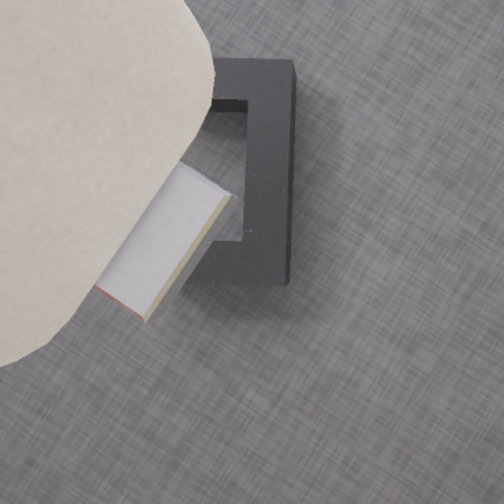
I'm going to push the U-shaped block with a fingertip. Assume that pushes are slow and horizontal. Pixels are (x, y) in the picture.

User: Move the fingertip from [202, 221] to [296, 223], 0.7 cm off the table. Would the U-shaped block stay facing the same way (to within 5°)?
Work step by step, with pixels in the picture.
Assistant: In the picture, it goes mostly right.
The center of mass is at [243, 173].
The push's line passes below the center of mass.
Pushing right, below the center of mass, turns it counterclockwise.
Answer: No
